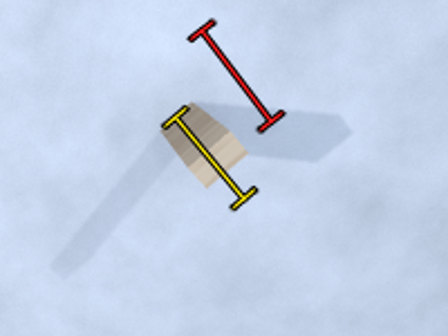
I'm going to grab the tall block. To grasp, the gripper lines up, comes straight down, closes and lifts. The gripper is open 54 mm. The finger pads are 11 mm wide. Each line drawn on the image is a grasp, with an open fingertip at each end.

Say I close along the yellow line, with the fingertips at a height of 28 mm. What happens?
It's held firmly, and lifts cleanly.
